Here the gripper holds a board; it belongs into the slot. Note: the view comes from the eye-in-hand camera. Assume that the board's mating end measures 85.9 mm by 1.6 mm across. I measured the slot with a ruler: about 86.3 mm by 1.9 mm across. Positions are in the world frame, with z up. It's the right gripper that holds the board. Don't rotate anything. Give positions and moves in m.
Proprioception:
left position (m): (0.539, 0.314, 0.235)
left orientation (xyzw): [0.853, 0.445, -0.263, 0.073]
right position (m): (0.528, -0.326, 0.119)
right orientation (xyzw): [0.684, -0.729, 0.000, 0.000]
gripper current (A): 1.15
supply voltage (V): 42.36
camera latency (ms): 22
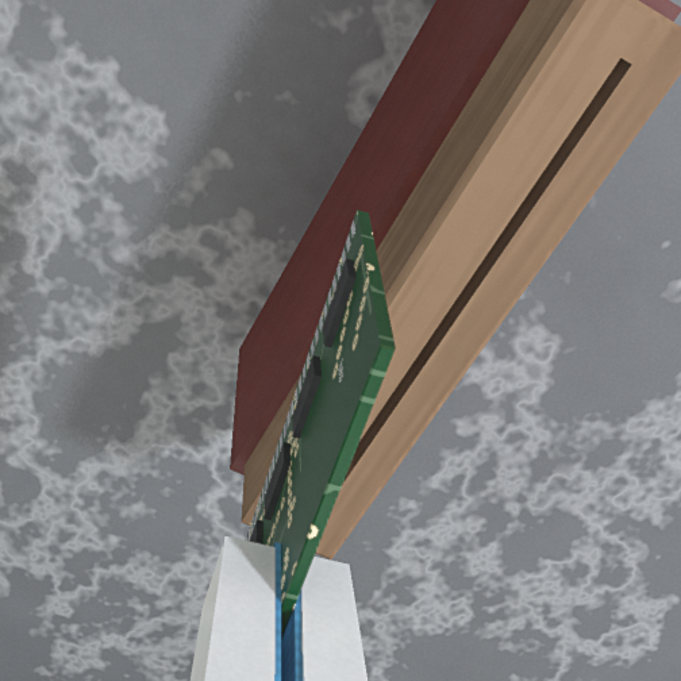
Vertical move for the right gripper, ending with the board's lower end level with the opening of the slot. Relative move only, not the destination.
(0.000, 0.000, -0.020)
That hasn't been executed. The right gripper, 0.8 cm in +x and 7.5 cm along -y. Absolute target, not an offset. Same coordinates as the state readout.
(0.536, -0.401, 0.119)
